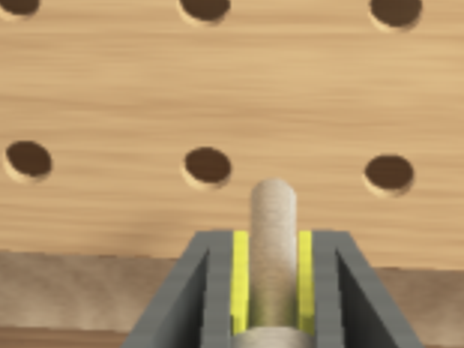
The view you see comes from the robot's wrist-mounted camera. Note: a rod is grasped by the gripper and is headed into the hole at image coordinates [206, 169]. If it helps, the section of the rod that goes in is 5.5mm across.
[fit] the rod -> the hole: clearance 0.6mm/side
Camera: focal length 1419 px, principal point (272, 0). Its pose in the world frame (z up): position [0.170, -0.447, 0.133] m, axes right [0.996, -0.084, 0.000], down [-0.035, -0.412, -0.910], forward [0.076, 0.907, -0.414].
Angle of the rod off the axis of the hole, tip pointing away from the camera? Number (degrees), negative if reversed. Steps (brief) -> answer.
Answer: Tip at (272, 195)
20 mm back along its center line: (272, 291)
If it were straight, that would be at (259, 292)
The difference has a component of 3.3 px towards the camera
At about 7.43 px/mm, that's 3.3 / 7.43 = 0.4 mm
Its tail end leans asin(0.4 / 20) = 1° that way, so its tip points away from the camera
Final answer: +1

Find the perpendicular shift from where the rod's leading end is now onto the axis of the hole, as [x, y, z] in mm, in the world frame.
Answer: [-8.9, 1.4, -1.1]

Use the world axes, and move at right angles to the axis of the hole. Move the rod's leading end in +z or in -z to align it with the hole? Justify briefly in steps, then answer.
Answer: Move right ≈ -8.7 mm, along [0.97, -0.15, -0.16]
Move away from the camera ≈ 2.6 mm, along [-0.16, 0.03, -0.99]
z: -8.7 × -0.16 + 2.6 × -0.99 = -1.2 mm
Final answer: -z

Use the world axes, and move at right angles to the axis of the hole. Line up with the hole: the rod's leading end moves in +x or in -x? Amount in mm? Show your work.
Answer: Move right ≈ -8.7 mm, along [0.97, -0.15, -0.16]
Move away from the camera ≈ 2.6 mm, along [-0.16, 0.03, -0.99]
x: -8.7 × 0.97 + 2.6 × -0.16 = -8.9 mm
Final answer: -x, 8.9 mm

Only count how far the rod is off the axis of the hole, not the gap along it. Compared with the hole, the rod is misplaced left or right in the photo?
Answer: Right

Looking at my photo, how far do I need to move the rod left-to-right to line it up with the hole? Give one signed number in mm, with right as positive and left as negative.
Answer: -8.7 mm

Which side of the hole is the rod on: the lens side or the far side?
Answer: the lens side

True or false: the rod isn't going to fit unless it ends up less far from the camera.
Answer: False

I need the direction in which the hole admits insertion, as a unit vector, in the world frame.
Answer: [0.16, 0.99, 0.00]

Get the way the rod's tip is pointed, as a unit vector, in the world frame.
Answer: [0.08, 1.00, -0.01]

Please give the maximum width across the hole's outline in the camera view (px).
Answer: 51 px

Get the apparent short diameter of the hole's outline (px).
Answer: 44 px

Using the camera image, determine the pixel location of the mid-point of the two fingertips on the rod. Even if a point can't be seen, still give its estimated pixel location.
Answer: (272, 291)

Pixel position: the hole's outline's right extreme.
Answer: (232, 173)

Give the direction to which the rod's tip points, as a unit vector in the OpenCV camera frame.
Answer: [0.00, -0.40, 0.91]

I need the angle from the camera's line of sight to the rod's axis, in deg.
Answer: 32 deg

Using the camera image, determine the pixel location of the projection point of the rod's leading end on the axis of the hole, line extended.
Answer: (199, 200)

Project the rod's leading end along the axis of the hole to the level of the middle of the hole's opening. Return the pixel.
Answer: (276, 164)
